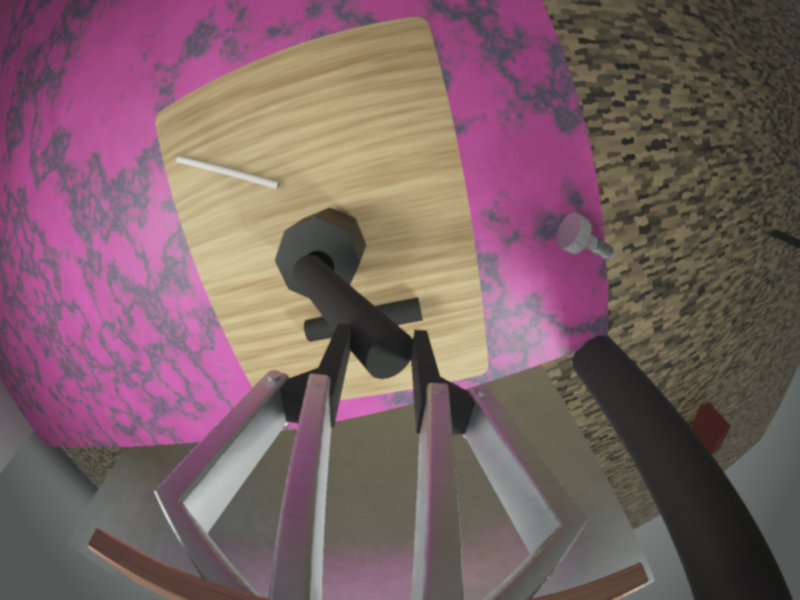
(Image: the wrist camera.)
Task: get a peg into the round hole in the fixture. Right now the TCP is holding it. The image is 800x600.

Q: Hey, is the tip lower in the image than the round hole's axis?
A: No
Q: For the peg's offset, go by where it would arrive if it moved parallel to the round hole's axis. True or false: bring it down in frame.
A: True
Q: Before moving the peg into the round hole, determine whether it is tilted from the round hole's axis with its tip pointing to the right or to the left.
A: Left
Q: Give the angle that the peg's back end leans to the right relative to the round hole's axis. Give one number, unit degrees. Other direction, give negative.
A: 31
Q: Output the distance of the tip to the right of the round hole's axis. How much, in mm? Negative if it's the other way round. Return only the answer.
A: -1.9
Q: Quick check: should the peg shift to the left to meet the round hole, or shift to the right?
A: It should shift to the right.
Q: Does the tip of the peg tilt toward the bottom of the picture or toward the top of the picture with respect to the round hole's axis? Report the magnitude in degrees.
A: 2° up
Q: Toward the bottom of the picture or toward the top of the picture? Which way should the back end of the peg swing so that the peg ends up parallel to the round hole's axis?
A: Up
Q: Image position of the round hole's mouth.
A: (318, 266)
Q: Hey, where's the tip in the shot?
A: (308, 270)
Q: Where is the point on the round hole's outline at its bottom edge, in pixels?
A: (319, 282)
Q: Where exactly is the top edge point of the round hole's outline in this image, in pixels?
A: (316, 250)
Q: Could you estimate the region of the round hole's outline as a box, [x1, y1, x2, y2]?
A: [302, 250, 334, 281]
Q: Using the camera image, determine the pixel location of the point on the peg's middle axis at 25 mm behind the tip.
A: (319, 282)
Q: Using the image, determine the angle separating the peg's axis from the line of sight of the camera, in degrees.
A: 25
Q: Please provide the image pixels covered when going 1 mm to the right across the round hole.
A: 1.2
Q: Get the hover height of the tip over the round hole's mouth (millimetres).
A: 21.8
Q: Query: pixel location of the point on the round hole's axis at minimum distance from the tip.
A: (311, 276)
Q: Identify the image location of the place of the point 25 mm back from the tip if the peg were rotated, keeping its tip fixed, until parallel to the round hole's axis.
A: (299, 283)
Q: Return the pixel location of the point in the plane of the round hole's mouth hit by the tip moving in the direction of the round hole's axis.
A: (315, 261)
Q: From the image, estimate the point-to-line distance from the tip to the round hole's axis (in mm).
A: 4.5
